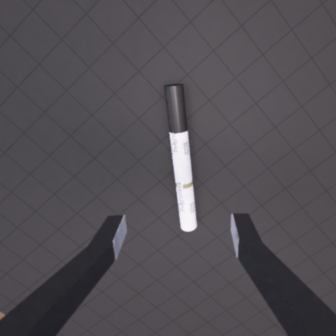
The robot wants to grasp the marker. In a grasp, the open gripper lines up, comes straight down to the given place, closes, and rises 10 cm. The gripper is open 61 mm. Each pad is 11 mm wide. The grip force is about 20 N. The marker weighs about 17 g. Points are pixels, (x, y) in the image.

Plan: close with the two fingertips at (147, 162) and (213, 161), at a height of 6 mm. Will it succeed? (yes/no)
yes
